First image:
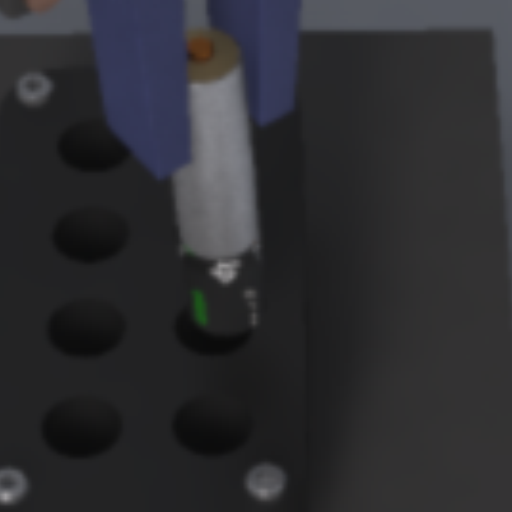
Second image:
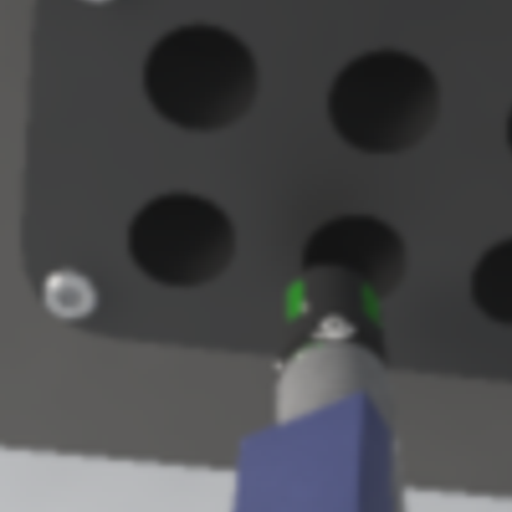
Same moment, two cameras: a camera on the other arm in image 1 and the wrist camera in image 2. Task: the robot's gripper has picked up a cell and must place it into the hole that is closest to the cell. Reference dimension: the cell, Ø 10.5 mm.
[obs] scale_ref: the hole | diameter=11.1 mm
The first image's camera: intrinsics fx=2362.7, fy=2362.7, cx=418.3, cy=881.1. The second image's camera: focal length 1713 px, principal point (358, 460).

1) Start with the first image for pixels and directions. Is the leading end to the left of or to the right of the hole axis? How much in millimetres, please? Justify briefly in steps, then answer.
Leading end at (227, 308), hole at (213, 326)
Gap along the axis ≈ 6.3 mm
Pushed straight in, it lands at (229, 340)
Its miss has a component of 14.8 px to the right
Scale that way ≈ 7.12 px/mm
Offset = 14.8 / 7.12 = 2.1 mm
Answer: right, 2.1 mm
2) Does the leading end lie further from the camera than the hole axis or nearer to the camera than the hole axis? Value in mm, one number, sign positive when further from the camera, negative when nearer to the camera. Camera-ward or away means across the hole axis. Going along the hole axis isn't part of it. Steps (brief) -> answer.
The first image: leading end at (227, 308), hole at (213, 326)
The second image: leading end at (328, 309), hole at (354, 261)
Let g be the gap along the axis, d the offset away from the first image's camera, and s the offset to the right in the first image
s ≈ 2.1 mm
In the first image it looks 2.2 mm out along the axis: 0.68 g + 0.73 d = 2.2
In the second image it looks -3.2 mm across the axis (right is positive): 0.98 d - 0.18 s = -3.2
Solving: g = 6.3 mm, d = -2.9 mm
Answer: -2.9
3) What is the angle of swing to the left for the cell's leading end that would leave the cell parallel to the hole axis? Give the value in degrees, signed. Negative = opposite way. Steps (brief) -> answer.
Leading end at (227, 308)
30 mm back along its center line: (209, 142)
If it were straight, that would be at (214, 142)
The difference has a component of 5.0 px to the left
At about 7.89 px/mm, that's 5.0 / 7.89 = 0.6 mm
Its rear end leans asin(0.6 / 30) = 1° that way, so its leading end points to the right
Answer: 1
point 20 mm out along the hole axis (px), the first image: (205, 221)
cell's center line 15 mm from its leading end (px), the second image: (335, 390)
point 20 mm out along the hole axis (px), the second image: (365, 368)
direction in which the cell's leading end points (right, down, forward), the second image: [-0.06, -0.58, 0.81]
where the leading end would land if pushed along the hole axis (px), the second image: (325, 277)
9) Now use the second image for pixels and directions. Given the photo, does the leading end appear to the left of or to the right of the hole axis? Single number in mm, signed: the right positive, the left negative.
-3.1
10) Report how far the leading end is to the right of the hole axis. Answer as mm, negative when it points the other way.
-3.1
